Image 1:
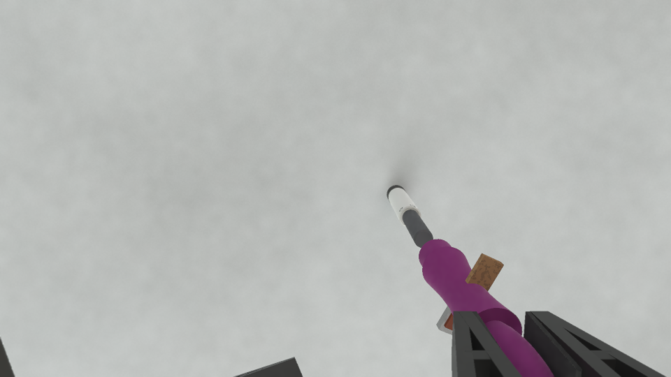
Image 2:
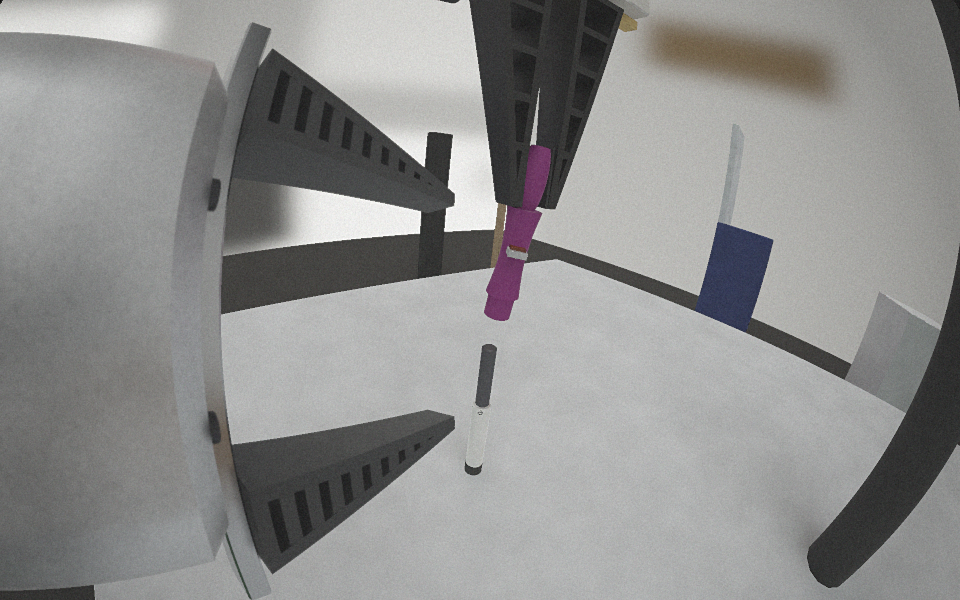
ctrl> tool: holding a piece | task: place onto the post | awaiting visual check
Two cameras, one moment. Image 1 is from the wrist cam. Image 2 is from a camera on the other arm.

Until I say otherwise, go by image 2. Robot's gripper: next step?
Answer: Tilt the piece's rear end 7° left, pivoting on its leading end. Move the piece 0.13 cm left. Then slide it straight on.
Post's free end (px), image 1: (423, 239)
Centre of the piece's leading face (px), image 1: (435, 254)
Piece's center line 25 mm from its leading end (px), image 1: (458, 287)
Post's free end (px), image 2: (489, 346)
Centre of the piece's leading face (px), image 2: (496, 314)
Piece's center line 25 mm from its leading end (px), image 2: (509, 265)
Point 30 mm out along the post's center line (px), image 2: (497, 289)
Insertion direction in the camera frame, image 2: [-0.10, 0.92, 0.39]
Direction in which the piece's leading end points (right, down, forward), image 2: [-0.22, 0.88, 0.41]
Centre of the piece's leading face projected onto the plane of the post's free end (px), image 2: (492, 346)
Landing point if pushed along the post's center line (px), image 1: (426, 240)
